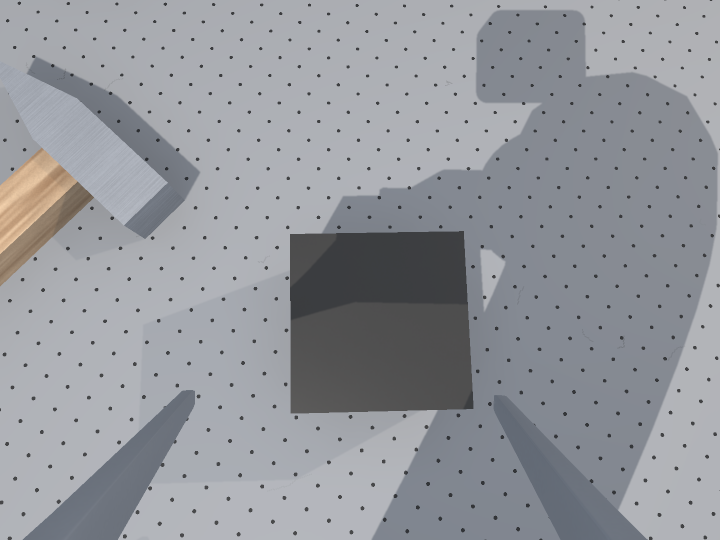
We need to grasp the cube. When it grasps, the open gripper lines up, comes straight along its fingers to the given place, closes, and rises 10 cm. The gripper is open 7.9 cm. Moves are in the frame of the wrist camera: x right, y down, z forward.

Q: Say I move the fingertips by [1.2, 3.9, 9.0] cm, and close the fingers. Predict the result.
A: The fingers miss it, and close on air.

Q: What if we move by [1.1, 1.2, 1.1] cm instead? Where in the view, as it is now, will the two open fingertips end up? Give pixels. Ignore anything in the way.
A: [245, 432] and [524, 436]

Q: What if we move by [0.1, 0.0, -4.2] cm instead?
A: [136, 447] and [553, 453]

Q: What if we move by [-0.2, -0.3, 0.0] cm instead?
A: [188, 384] and [487, 389]

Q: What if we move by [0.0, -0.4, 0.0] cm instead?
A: [194, 381] and [493, 386]

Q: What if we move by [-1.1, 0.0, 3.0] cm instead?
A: [188, 375] and [436, 379]
